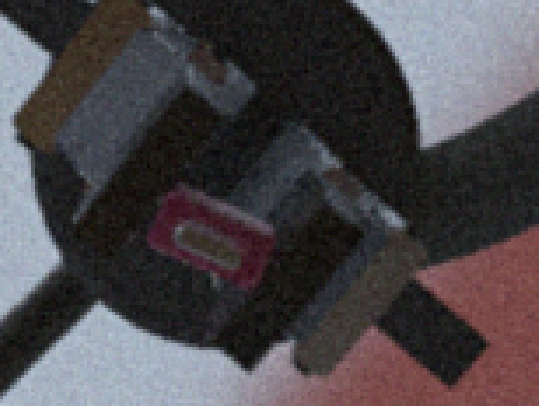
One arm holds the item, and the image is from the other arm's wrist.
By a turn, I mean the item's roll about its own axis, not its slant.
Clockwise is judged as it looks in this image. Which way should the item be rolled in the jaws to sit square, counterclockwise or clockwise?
Clockwise

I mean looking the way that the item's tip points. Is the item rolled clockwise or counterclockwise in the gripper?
Clockwise

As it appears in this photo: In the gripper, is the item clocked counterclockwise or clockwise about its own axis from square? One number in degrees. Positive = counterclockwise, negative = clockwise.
16
